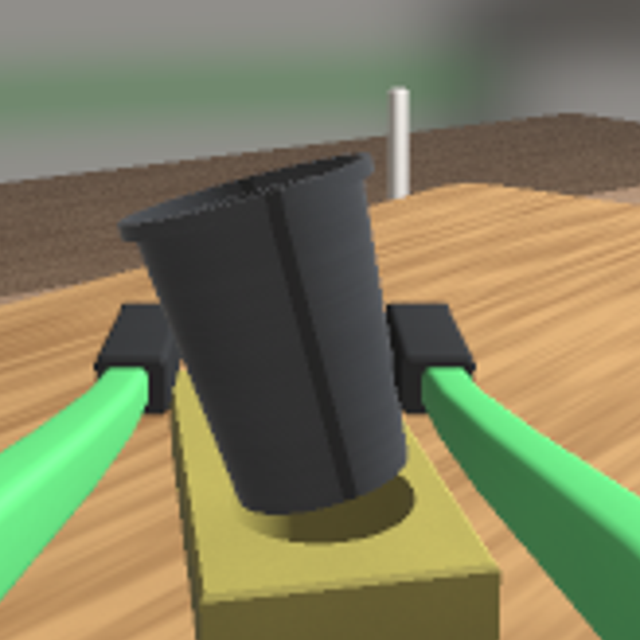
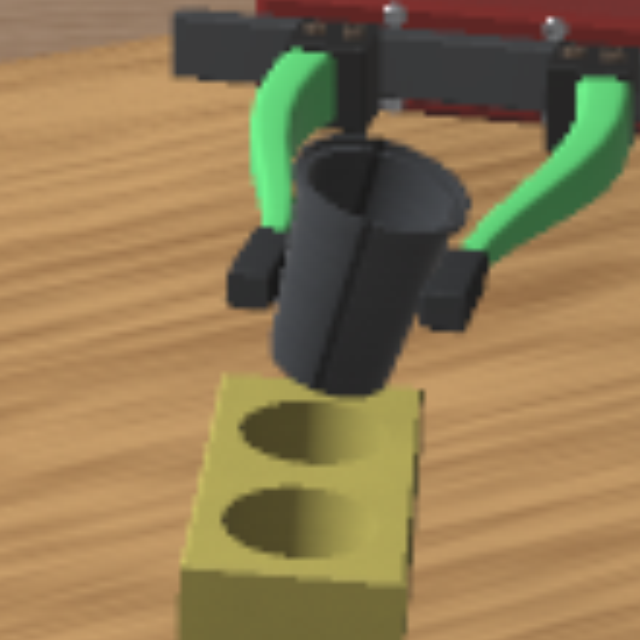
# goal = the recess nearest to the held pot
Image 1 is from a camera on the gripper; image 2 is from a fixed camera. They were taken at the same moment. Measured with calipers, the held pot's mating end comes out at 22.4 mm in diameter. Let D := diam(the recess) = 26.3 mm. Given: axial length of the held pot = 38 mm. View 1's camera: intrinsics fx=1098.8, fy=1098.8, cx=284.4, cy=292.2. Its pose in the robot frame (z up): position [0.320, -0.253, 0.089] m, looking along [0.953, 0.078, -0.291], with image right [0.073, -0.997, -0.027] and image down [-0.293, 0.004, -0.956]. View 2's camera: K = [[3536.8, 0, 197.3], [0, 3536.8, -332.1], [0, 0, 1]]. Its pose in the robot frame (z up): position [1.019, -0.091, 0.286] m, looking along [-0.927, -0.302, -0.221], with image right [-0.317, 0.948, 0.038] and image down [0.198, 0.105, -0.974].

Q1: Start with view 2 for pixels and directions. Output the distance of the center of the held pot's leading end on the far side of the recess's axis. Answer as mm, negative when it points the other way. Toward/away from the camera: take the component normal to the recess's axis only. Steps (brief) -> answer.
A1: View 2: tip at (329, 360), recess at (313, 431)
View 1: tip at (322, 474), recess at (320, 495)
Let g be the gap along the axis, d the offset away from view 2's camera, and s the offset to the right in view 2
s ≈ 2.1 mm
In view 2 it looks 12.6 mm out along the axis: 0.91 g + 0.42 d = 12.6
In view 1 it looks 2.7 mm out along the axis: 0.89 g - 0.45 d - 0.1 s = 2.7
Solving: g = 8.8 mm, d = 10.9 mm
=> 10.9
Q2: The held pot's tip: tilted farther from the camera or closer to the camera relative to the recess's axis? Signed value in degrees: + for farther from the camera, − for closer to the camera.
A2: 9
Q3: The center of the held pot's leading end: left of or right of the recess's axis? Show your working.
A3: Tip at (329, 360), recess at (313, 431)
Gap along the axis ≈ 8.8 mm
Pushed straight in, it lands at (327, 406)
Its miss has a component of 12.0 px right
Scale that way ≈ 5.6 px/mm
Offset = 12.0 / 5.6 = 2.1 mm
=> Right
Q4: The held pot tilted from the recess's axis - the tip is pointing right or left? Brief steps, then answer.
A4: Tip at (329, 360)
30 mm back along its center line: (372, 220)
If it were straight, that would be at (337, 203)
The difference has a component of 35.5 px right
At about 5.65 px/mm, that's 35.5 / 5.65 = 6.3 mm
Its upper end leans asin(6.3 / 30) = 12° that way, so its tip points left
=> Left
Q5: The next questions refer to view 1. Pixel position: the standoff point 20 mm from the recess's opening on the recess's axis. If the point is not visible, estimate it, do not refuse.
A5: (318, 361)
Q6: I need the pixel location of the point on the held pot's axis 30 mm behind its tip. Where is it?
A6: (260, 249)
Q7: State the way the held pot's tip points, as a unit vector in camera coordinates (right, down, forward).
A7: [0.26, 0.95, 0.18]
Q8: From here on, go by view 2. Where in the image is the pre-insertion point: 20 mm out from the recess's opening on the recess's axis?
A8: (319, 326)
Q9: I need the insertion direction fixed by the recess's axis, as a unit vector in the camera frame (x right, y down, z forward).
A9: [-0.04, 0.97, 0.22]
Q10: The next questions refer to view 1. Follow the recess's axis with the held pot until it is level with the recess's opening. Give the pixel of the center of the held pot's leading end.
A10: (323, 536)
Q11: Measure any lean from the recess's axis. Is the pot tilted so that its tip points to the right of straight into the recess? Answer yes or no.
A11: yes
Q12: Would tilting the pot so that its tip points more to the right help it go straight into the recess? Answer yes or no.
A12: no
